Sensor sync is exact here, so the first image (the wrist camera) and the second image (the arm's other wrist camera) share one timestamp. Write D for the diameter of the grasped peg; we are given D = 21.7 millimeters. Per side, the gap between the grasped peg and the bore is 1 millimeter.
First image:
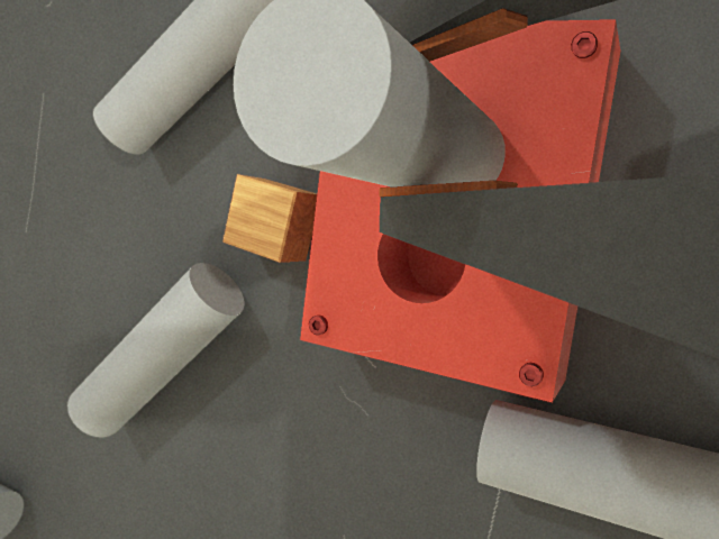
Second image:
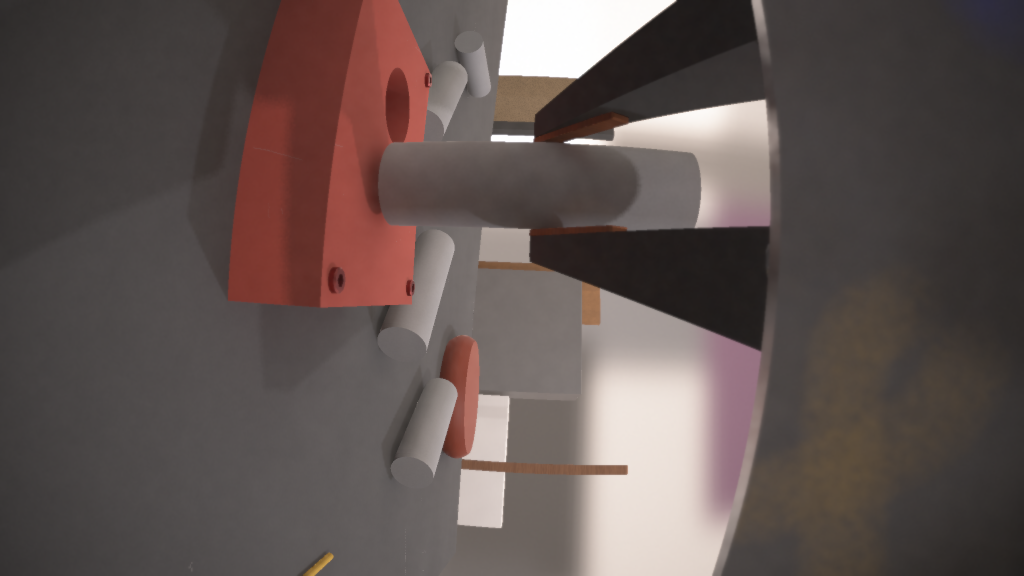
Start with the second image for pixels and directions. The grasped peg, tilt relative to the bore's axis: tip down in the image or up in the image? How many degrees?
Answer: 0.6° down
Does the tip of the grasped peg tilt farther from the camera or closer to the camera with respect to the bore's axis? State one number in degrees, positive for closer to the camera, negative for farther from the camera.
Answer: -2.4
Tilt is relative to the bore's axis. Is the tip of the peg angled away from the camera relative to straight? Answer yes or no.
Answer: yes
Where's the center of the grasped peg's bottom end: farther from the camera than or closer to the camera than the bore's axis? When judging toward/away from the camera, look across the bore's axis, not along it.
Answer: Closer
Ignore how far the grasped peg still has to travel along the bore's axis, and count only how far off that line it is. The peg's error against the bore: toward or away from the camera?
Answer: Toward
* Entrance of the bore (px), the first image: [420, 256]
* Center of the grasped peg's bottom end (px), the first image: [458, 154]
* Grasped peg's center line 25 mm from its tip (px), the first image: [427, 138]
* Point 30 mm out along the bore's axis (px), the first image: [370, 260]
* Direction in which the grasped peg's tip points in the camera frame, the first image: [0.40, -0.04, 0.91]
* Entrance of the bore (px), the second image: [398, 107]
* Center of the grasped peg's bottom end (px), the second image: [394, 184]
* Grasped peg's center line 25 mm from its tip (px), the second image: [488, 184]
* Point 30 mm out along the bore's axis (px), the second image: [501, 105]
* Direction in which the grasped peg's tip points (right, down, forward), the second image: [-1.00, -0.05, 0.08]
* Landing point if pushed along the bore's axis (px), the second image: [380, 184]
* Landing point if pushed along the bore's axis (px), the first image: [463, 156]
